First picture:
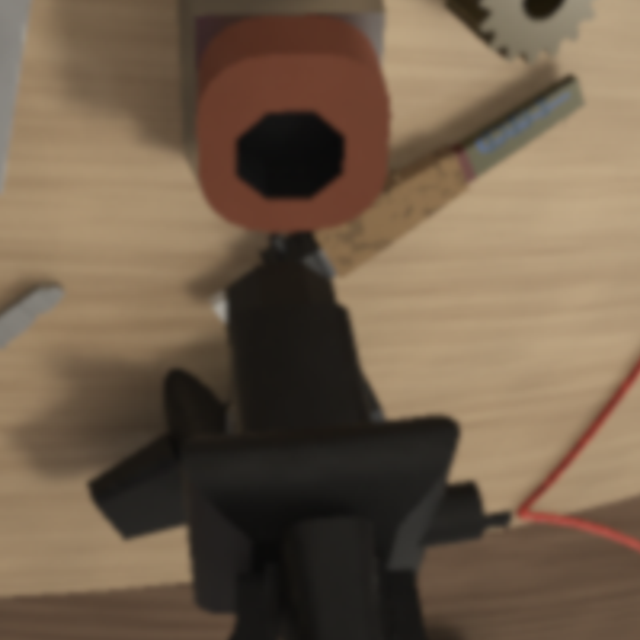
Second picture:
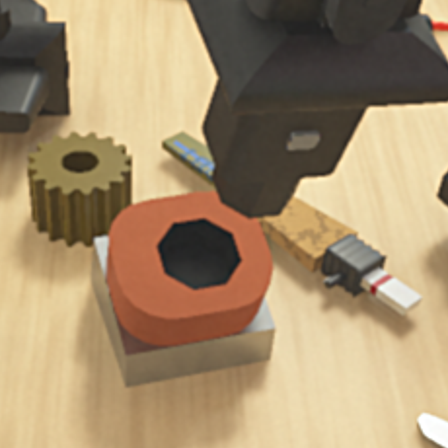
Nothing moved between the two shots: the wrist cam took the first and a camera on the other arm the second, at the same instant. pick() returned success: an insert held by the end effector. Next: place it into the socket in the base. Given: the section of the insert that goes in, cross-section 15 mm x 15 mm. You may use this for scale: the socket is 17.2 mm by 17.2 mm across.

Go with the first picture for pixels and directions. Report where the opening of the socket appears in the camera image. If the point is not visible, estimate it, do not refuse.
(290, 156)
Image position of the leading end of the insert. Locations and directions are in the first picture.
(278, 296)
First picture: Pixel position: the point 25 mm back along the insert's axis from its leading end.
(301, 446)
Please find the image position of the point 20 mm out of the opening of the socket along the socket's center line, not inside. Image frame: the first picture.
(299, 238)
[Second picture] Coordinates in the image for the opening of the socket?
(199, 253)
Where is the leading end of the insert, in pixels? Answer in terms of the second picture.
(251, 188)
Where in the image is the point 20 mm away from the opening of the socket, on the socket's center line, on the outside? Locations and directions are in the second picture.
(213, 197)
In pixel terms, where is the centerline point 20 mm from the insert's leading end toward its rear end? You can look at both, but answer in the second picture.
(284, 109)
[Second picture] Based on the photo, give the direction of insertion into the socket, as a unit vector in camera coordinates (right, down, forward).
[-0.08, 0.45, 0.89]
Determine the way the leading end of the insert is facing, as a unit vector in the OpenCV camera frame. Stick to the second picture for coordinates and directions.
[-0.18, 0.52, 0.83]
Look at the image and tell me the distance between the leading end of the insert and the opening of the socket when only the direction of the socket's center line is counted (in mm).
26
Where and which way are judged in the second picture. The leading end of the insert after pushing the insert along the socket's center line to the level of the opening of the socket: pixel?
(228, 261)
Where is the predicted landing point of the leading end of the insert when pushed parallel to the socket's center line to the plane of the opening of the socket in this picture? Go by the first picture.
(269, 185)
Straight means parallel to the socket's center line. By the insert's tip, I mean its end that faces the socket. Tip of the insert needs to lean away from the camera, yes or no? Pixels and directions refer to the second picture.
Yes
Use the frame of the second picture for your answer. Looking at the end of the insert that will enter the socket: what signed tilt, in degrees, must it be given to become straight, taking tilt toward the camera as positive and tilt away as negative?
-6°
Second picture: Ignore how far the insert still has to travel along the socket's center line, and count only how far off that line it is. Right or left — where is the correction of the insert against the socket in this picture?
Left
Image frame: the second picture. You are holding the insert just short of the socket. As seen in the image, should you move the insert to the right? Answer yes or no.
No
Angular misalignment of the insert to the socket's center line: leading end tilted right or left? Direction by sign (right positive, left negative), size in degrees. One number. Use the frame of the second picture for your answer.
-4
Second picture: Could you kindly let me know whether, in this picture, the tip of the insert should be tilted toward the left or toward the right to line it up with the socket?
The tip should be tilted toward the right.
